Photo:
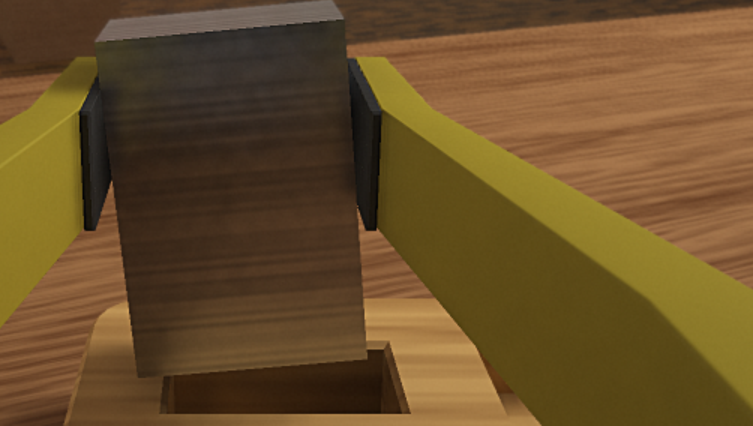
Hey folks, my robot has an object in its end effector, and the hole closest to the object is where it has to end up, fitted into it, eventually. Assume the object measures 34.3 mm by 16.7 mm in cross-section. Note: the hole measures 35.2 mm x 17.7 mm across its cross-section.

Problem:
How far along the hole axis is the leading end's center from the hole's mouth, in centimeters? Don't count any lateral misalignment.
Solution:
0.57 cm

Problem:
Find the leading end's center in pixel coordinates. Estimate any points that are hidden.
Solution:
(251, 339)

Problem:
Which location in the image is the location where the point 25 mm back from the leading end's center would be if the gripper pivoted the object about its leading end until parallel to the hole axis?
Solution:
(252, 192)

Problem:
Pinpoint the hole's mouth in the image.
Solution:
(281, 374)

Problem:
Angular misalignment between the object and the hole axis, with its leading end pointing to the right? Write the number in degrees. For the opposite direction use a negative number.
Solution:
5

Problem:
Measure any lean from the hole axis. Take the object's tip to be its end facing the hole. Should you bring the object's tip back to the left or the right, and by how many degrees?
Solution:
The left, 5°

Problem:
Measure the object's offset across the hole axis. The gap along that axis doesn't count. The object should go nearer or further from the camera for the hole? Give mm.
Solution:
Nearer, 0.7 mm.

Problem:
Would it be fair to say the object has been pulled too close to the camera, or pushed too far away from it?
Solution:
pushed

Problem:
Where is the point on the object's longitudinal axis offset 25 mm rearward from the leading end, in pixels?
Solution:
(236, 190)

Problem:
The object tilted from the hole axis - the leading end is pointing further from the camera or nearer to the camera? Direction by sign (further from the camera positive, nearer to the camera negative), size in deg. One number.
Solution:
-2

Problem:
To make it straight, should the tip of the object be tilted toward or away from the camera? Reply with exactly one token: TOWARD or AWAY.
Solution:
AWAY

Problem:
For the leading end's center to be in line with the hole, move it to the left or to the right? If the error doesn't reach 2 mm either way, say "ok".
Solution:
right

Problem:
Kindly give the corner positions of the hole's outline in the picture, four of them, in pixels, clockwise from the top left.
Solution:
(173, 343), (384, 343), (403, 409), (166, 409)

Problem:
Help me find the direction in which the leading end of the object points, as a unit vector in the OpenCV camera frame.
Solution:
[0.09, 0.97, 0.22]

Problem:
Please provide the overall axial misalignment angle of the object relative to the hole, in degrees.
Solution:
6
